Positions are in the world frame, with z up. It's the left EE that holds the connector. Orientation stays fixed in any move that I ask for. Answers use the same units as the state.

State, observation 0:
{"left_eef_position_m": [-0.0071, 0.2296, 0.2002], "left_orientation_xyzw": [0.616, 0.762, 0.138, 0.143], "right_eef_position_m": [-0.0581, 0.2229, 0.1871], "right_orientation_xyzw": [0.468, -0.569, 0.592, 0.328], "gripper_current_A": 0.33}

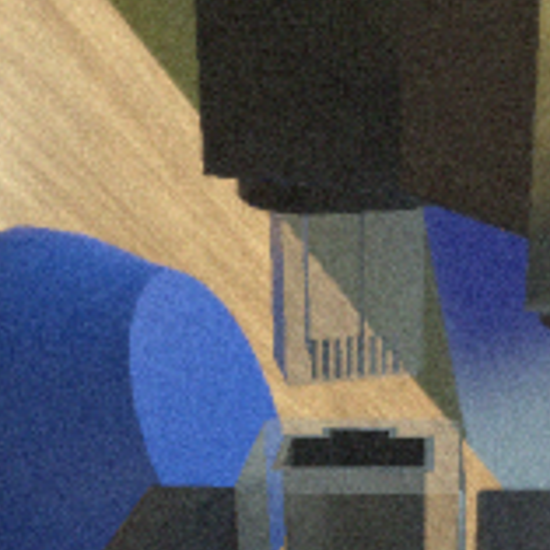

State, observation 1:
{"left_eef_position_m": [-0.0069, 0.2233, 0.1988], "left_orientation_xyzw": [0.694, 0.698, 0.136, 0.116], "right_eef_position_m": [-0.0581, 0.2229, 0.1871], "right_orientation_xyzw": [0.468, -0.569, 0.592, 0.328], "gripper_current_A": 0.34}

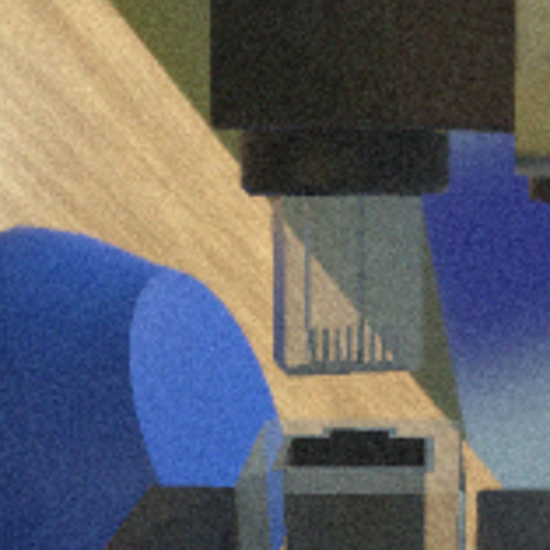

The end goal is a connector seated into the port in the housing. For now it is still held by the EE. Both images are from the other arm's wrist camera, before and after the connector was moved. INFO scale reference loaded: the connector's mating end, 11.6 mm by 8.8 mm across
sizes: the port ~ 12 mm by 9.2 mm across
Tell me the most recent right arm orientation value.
[0.468, -0.569, 0.592, 0.328]
